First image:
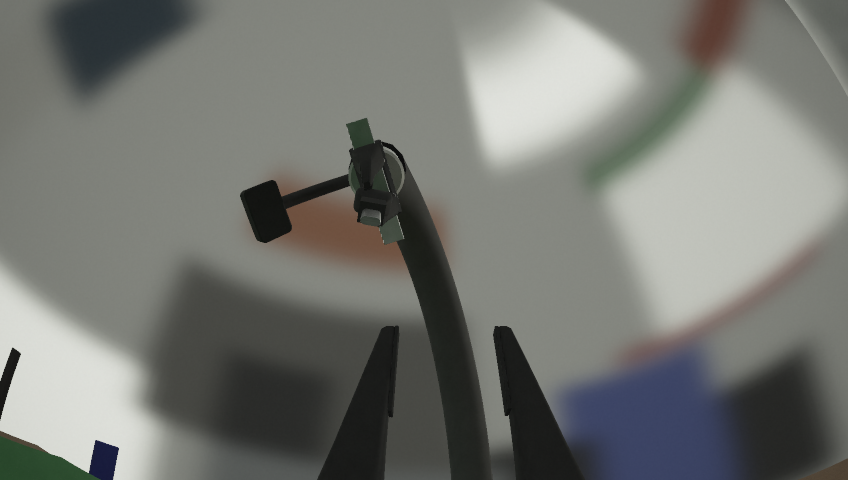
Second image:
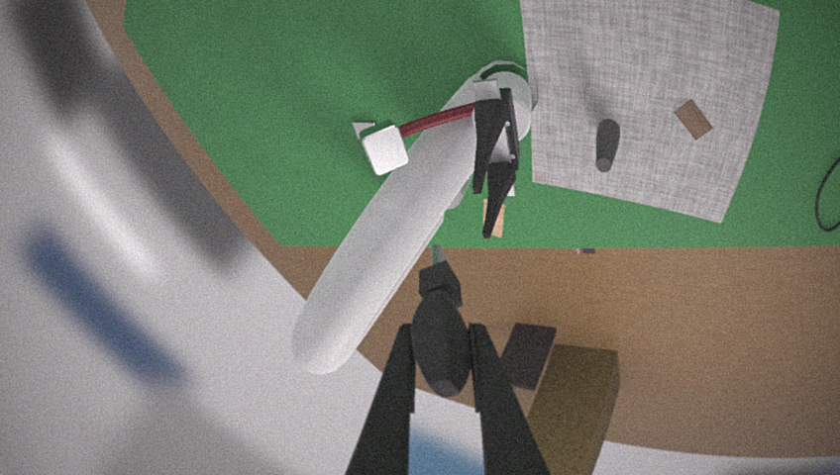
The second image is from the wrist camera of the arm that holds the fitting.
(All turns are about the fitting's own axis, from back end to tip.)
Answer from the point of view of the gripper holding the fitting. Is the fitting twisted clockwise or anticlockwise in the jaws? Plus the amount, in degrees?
27.7° anticlockwise
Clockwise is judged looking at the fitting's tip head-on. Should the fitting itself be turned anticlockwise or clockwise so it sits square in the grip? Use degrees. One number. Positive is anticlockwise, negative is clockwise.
27.7
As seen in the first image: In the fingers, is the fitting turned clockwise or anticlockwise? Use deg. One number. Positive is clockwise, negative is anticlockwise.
27.7
